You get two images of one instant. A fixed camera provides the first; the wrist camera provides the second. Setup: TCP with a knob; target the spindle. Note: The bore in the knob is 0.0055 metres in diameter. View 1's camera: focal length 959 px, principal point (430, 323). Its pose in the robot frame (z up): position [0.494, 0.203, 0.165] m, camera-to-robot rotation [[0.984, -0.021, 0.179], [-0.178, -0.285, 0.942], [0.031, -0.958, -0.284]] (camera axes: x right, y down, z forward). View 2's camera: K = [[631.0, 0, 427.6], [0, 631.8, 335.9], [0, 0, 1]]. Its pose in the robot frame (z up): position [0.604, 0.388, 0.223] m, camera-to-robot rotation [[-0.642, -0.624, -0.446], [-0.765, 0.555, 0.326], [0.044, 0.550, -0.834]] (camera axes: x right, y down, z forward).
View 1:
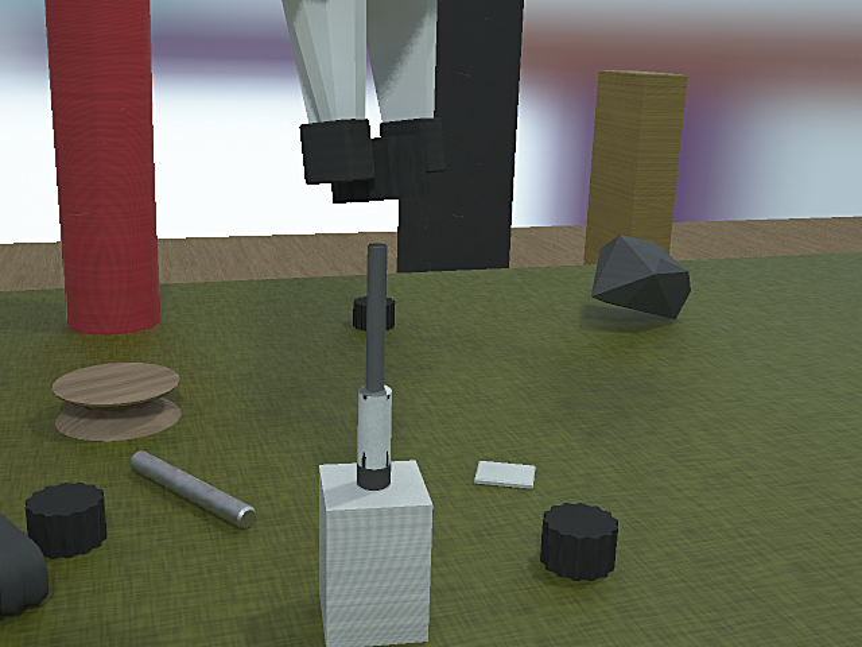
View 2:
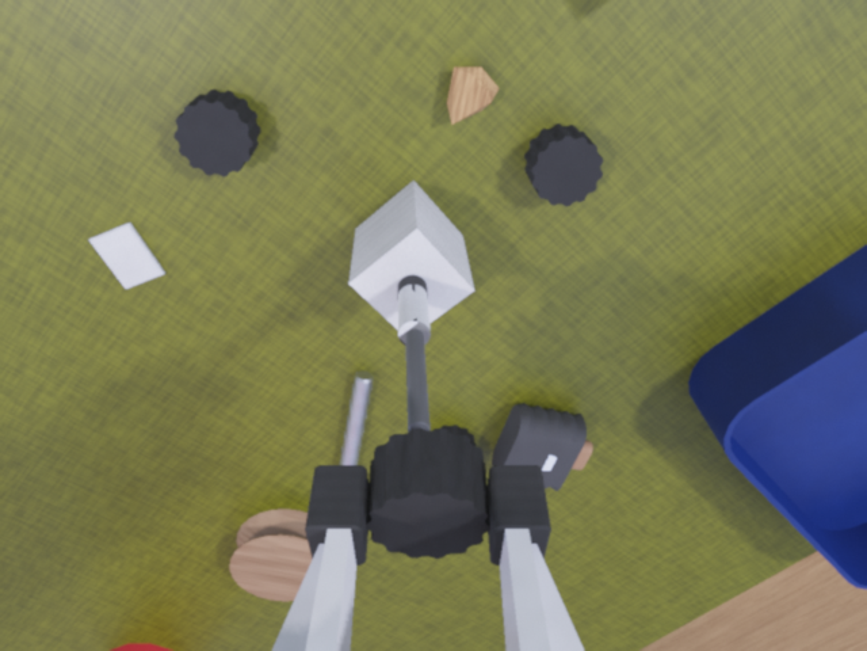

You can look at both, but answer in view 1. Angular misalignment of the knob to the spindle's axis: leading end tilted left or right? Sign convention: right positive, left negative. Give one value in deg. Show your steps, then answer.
Leading end at (380, 199)
10 mm back along its center line: (377, 159)
If it were straight, that would be at (381, 159)
The difference has a component of 4.4 px left
At about 3.92 px/mm, that's 4.4 / 3.92 = 1.1 mm
Its tail end leans asin(1.1 / 10) = 6° that way, so its leading end points right
Answer: 6
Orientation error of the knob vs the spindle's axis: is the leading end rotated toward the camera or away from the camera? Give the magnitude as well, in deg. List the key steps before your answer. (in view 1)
If it were straight, the knob would be seen about 81° from end-on
It's seen about 88° from end-on
Its tail end leans 88 - 81 = 7° away from the camera, so its leading end points toward the camera
Answer: toward, 7 degrees
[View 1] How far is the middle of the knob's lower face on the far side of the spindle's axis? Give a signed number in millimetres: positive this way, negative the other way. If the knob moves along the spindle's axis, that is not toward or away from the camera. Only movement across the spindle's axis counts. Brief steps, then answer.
View 1: leading end at (380, 199), spindle at (377, 244)
View 2: leading end at (428, 464), spindle at (419, 431)
Let g be the gap along the axis, d the offset away from view 1's camera, and s the offset to the right in view 1
s ≈ 0.7 mm
In view 1 it looks 11.8 mm out along the axis: 0.98 g + 0.21 d = 11.8
In view 2 it looks 1.6 mm across the axis (right is positive): -0.86 d - 0.51 s = 1.6
Solving: g = 12.5 mm, d = -2.3 mm
Answer: -2.3
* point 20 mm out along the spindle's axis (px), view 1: (378, 168)
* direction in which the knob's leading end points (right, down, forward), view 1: [0.09, 0.98, 0.17]
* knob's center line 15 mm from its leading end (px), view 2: (428, 526)
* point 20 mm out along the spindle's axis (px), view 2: (422, 496)
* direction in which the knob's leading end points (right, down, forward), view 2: [0.00, -0.68, 0.74]
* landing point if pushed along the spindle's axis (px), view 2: (425, 425)
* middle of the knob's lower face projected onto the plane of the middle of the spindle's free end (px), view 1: (380, 246)
